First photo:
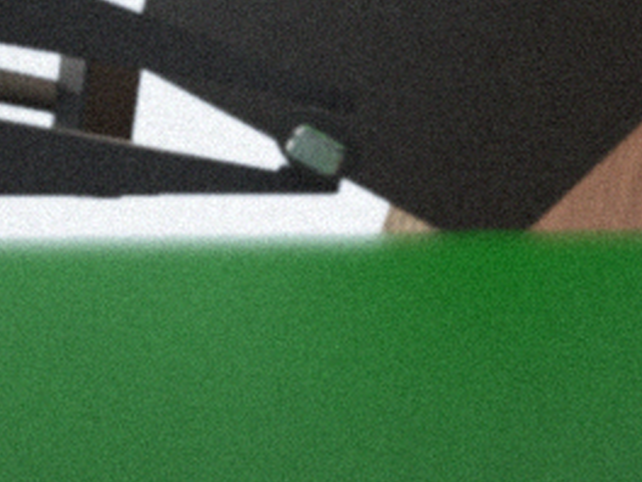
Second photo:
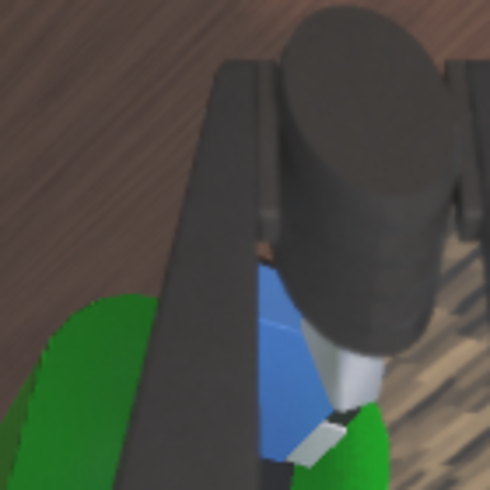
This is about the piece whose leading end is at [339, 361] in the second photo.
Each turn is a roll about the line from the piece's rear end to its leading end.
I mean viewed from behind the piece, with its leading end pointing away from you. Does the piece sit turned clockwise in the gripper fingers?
No

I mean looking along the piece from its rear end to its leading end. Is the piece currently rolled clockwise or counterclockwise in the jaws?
Counterclockwise

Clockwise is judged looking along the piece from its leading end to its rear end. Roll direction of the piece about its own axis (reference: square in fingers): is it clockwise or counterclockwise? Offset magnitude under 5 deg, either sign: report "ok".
Clockwise
